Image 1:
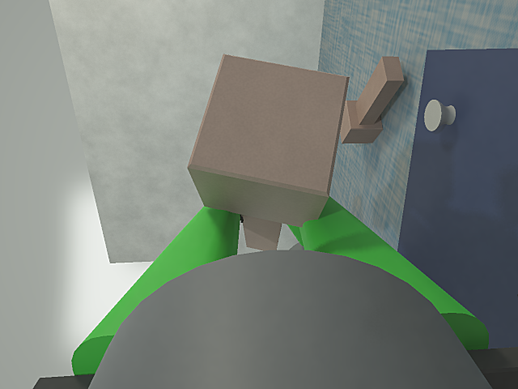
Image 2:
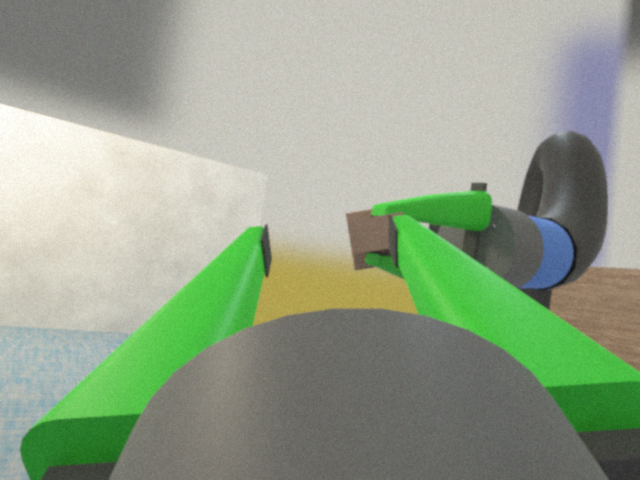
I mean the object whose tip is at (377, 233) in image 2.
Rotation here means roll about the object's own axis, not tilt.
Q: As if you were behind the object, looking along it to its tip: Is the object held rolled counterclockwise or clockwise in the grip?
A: Clockwise

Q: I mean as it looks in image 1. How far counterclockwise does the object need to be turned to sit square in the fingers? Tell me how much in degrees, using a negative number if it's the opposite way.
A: 16

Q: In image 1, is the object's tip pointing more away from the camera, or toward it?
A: Away

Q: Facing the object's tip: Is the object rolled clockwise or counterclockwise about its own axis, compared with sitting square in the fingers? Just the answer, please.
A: Counterclockwise

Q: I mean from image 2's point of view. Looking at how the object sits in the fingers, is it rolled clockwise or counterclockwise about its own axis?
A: Counterclockwise
